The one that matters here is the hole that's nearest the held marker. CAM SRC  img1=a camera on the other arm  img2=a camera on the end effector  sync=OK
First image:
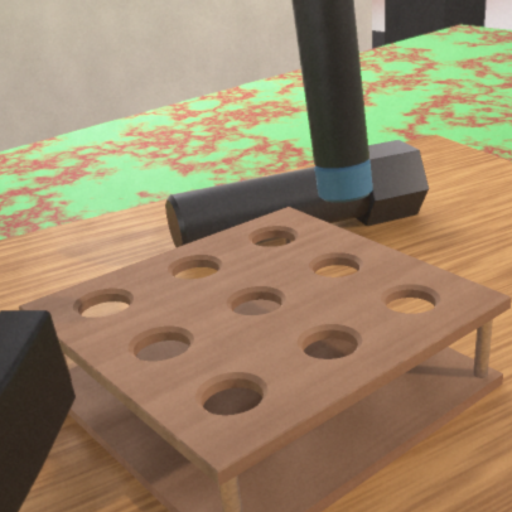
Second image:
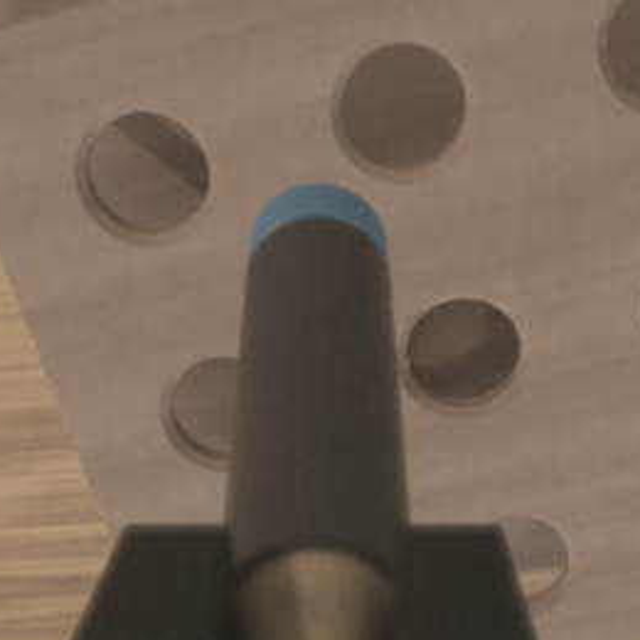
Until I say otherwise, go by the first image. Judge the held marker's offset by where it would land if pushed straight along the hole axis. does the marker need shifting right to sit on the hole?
no
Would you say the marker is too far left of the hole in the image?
No
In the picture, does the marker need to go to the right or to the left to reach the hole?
It needs to go to the left.
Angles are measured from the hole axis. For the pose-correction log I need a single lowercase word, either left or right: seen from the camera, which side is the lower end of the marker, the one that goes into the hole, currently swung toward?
right
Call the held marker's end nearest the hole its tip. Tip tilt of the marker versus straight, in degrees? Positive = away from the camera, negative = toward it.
-4°
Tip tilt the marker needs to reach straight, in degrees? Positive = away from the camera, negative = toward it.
+4°
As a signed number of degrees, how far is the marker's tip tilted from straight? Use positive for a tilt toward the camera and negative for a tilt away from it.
+4°
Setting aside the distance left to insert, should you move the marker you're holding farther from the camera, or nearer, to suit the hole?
Nearer
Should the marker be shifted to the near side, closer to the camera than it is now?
Yes
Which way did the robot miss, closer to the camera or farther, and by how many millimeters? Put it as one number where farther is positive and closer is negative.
+8.2 mm
